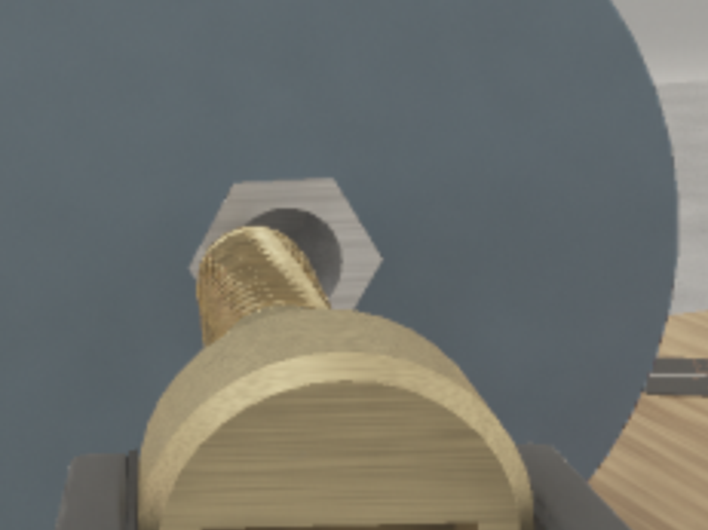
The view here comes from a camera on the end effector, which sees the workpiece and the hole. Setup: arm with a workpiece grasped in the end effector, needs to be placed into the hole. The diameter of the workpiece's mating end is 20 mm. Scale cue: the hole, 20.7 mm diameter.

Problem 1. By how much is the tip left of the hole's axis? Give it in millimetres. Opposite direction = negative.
+7
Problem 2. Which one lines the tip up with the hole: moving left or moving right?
right
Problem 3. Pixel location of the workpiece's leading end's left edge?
(200, 280)
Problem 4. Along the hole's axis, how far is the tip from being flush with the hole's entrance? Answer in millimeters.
Unclear from nearly end-on: probably 0 to 18 mm. A look from the side would settle it.
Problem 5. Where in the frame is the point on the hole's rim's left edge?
(228, 263)
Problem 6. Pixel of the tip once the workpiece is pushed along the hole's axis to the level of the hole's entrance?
(248, 264)
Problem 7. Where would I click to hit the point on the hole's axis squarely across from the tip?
(291, 279)
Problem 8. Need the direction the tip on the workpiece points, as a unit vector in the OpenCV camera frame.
[0.00, -0.29, 0.96]
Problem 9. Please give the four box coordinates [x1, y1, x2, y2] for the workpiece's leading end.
[200, 229, 304, 330]
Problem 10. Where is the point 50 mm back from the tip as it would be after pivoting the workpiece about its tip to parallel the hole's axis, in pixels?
(278, 376)
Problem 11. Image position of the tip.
(252, 280)
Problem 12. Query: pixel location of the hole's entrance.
(285, 263)
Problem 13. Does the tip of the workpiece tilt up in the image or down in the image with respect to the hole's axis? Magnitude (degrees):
up, 1 degree
